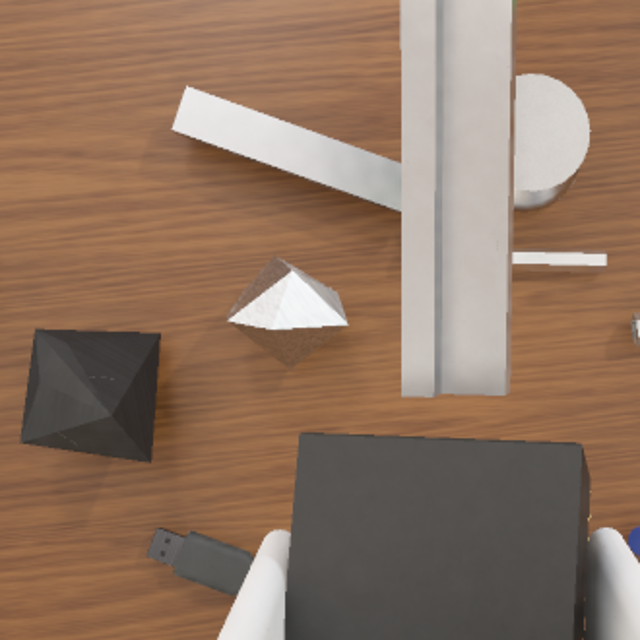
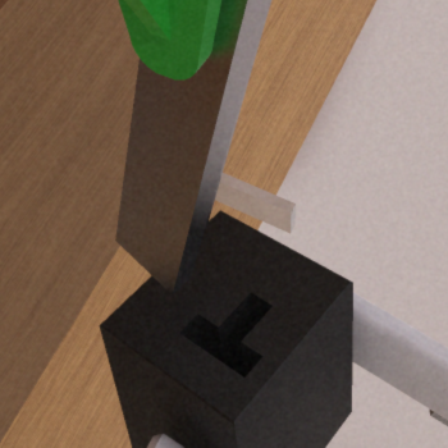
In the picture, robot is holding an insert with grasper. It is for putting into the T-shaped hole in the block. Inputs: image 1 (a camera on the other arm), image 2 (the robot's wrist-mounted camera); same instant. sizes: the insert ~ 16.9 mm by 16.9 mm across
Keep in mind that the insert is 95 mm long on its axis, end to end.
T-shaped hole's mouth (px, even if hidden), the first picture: [431, 450]
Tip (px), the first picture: [460, 392]
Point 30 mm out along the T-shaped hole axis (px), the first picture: [444, 267]
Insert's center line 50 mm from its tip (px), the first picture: [462, 94]
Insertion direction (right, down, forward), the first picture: [-0.07, 0.99, -0.14]
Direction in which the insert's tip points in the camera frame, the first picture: [-0.01, 0.98, 0.18]
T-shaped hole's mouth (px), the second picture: [237, 326]
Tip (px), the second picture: [171, 243]
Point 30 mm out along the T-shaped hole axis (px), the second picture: [225, 227]
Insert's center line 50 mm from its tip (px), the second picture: [205, 94]
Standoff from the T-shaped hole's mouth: 13.2 mm
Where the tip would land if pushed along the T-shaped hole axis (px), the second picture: [178, 283]
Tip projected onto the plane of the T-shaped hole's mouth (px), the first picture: [455, 466]
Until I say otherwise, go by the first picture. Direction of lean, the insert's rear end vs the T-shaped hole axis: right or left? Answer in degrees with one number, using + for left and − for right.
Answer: 3
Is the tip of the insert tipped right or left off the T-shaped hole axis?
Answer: Right
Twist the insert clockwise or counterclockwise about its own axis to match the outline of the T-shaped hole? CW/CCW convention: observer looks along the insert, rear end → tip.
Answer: Counterclockwise
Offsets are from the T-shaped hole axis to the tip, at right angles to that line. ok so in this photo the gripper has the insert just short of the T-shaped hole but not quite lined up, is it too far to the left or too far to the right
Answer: too far to the right
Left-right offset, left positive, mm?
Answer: -4.1 mm
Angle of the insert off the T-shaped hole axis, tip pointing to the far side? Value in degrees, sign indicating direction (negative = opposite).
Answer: 18
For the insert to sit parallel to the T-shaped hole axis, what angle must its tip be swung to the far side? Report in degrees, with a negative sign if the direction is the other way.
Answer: -18
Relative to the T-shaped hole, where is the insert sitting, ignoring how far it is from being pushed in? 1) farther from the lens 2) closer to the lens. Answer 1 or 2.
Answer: 1
